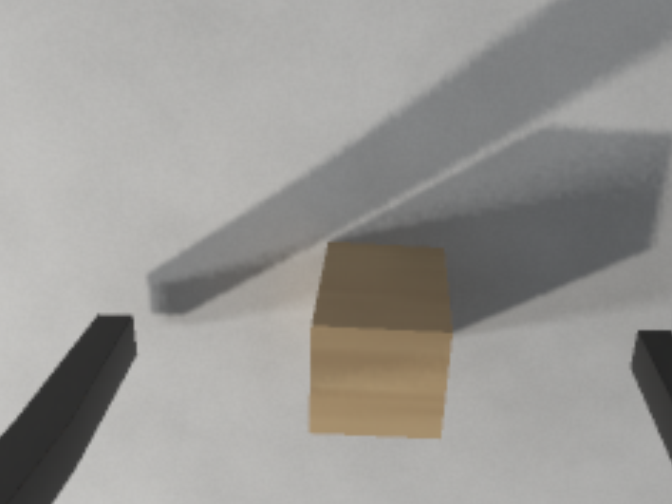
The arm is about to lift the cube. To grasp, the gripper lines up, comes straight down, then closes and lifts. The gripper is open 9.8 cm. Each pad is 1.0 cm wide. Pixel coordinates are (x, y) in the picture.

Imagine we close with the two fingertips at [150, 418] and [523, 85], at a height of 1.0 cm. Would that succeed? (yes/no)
no
